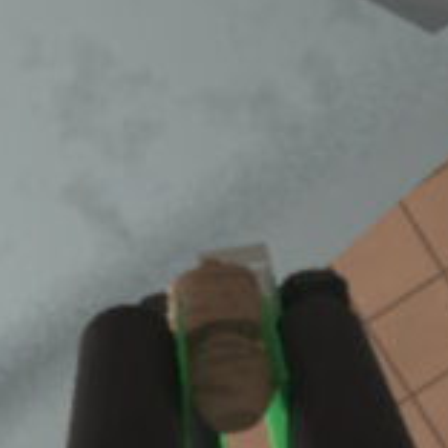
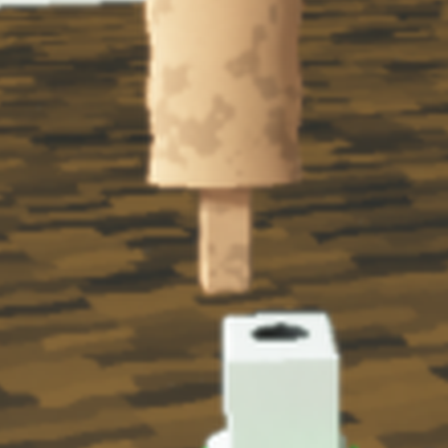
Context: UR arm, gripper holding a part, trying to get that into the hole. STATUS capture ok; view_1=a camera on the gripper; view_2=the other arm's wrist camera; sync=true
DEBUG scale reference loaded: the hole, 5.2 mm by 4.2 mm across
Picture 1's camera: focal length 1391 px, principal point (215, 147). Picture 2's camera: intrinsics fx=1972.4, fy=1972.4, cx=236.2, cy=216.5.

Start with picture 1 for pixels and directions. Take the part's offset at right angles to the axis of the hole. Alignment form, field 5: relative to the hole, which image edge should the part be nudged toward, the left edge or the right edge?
Right edge
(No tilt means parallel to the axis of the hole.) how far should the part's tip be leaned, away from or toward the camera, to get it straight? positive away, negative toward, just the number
-7°
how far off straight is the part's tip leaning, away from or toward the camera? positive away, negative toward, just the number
+7°
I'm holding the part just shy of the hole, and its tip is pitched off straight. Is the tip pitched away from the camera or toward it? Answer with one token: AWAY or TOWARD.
AWAY
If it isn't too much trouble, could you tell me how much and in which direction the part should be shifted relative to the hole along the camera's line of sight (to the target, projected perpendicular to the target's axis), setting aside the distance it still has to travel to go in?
9.9 mm away from the camera
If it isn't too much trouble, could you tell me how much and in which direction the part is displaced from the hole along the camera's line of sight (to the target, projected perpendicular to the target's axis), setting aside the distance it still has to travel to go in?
9.9 mm toward the camera
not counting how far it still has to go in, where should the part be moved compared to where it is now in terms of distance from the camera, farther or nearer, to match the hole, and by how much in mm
farther, 9.9 mm
